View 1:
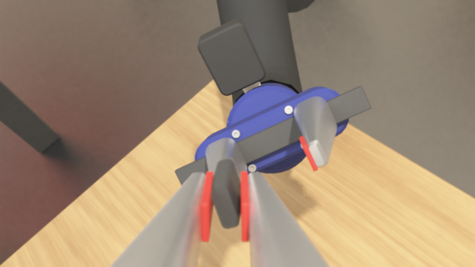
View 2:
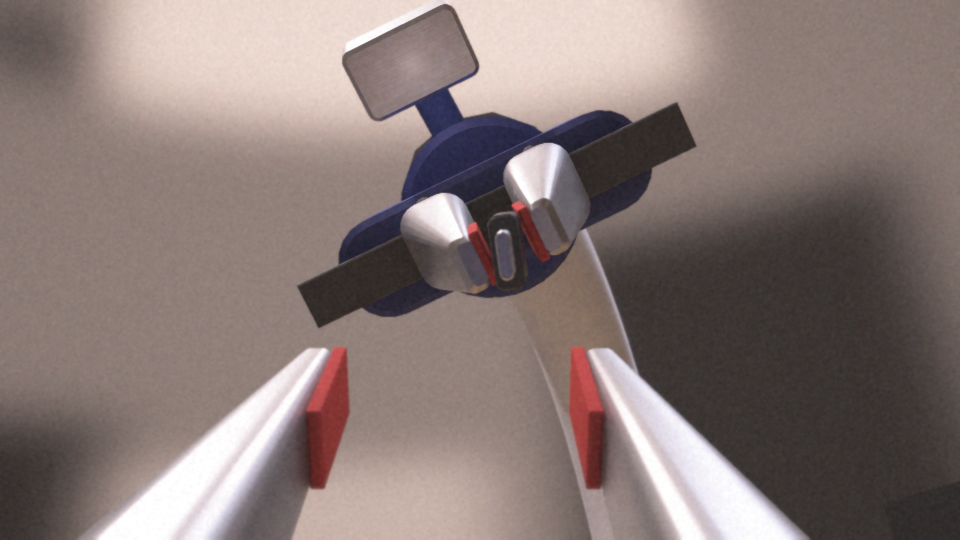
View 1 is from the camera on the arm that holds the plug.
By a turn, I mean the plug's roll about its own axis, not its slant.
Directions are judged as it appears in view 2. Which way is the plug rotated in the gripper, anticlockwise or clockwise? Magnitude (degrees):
18° clockwise
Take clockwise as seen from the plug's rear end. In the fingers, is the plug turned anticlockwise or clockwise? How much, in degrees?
18° anticlockwise
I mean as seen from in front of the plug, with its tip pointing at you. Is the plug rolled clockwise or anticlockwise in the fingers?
Clockwise
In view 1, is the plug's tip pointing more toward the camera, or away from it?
Away
